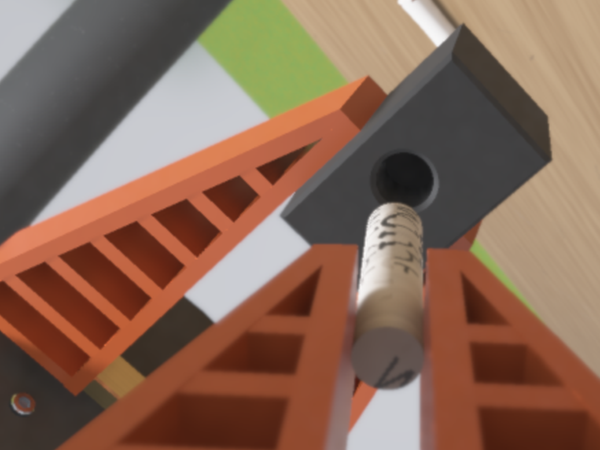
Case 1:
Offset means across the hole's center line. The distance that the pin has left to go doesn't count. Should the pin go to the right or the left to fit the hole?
It should go to the left.
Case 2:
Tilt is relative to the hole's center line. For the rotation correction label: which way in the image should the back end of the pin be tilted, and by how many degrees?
Left, 6°
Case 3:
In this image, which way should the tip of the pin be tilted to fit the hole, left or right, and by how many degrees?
Right, 6 degrees
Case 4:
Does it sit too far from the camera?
Yes.
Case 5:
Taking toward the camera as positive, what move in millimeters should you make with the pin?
2.6 mm
